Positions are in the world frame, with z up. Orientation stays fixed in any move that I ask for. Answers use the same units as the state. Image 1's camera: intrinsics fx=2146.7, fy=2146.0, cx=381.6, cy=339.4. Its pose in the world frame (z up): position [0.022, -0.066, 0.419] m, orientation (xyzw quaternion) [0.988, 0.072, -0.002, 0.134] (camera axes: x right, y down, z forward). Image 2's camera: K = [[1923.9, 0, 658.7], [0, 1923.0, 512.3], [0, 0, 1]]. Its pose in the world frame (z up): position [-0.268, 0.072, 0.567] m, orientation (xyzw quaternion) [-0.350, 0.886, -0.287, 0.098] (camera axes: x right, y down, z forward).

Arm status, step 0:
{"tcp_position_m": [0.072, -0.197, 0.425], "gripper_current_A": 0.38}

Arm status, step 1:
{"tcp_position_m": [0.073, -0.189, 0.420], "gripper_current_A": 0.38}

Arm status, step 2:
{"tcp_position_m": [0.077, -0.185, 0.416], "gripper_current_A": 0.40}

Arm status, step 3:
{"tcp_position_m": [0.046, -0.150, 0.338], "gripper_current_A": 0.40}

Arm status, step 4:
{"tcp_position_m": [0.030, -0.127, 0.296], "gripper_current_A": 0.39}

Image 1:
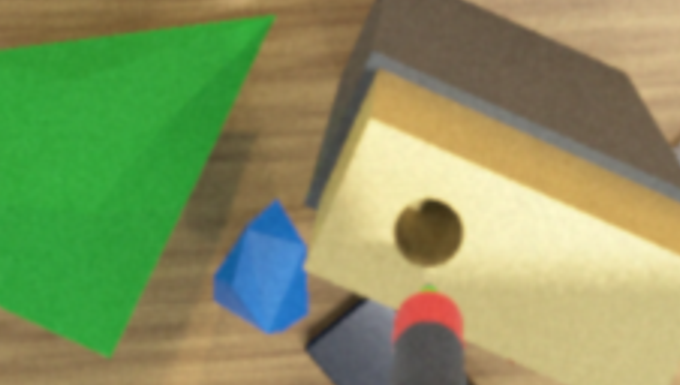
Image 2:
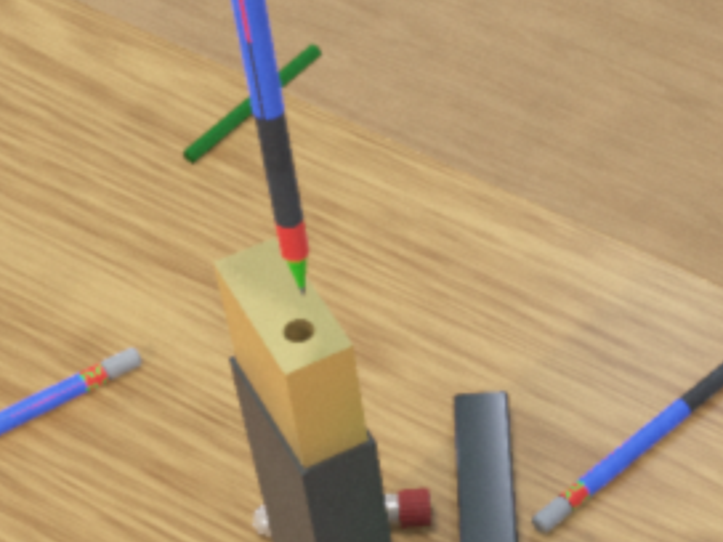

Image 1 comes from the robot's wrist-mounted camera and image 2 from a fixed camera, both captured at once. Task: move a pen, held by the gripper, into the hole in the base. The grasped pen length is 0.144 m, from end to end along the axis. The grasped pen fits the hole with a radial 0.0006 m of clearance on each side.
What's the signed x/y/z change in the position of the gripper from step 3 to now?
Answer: [-0.016, 0.023, -0.042]
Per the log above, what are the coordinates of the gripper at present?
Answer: [0.030, -0.127, 0.296]
